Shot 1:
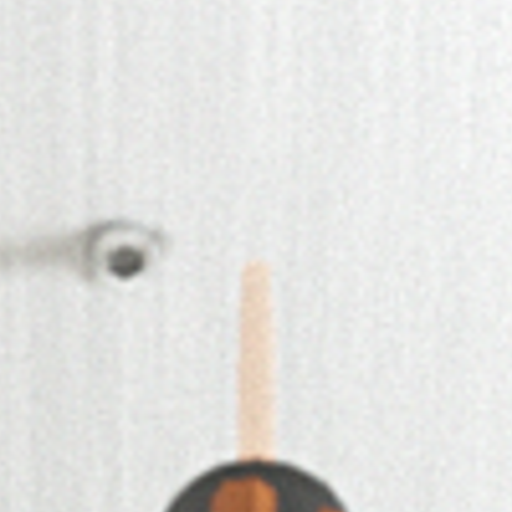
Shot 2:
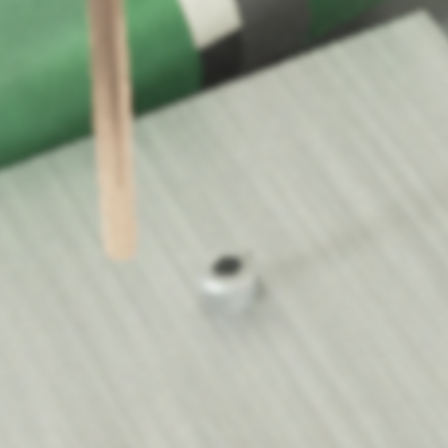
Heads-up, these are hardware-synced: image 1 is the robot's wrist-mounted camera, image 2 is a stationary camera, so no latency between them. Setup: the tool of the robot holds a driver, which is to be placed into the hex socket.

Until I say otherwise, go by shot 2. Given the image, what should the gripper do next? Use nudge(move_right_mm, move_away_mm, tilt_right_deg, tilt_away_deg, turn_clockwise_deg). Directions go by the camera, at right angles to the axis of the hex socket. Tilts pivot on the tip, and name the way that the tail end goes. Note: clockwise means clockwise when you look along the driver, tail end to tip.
nudge(10.5, 4.3, -6, -2, 1)
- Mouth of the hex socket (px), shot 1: [125, 262]
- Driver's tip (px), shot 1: [256, 273]
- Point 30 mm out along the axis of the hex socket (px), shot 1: [152, 357]
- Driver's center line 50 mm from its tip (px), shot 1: [256, 450]
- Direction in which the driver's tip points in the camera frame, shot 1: [0.00, -0.34, 0.94]
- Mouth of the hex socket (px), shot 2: [227, 266]
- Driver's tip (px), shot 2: [121, 251]
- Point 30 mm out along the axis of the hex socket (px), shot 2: [190, 52]
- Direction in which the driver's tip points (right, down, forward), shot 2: [-0.07, 0.77, 0.64]
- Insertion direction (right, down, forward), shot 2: [0.03, 0.73, 0.68]
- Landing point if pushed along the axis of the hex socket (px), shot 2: [134, 314]
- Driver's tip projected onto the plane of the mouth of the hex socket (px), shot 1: [245, 246]
